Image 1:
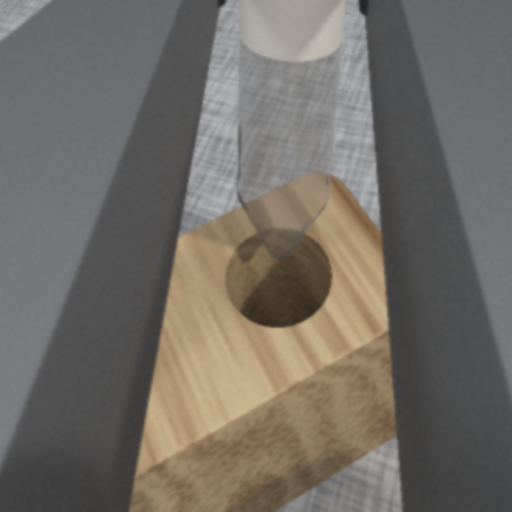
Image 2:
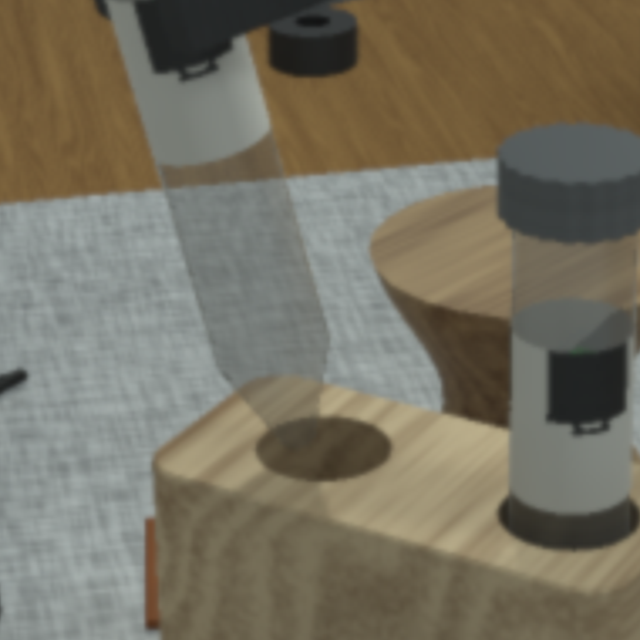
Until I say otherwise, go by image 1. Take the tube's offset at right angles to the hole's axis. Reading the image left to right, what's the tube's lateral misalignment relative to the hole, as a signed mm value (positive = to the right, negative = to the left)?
+1.1 mm
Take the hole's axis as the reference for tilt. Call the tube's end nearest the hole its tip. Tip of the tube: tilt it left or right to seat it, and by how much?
Right by 9°
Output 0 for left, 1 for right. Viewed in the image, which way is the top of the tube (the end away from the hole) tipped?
1
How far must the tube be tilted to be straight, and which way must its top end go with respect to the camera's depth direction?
10 degrees, top end toward the camera
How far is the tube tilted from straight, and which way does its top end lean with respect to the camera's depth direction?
10 degrees, top end away from the camera
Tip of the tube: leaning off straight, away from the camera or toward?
Toward
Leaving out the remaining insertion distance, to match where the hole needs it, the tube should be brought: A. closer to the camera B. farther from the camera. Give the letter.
A
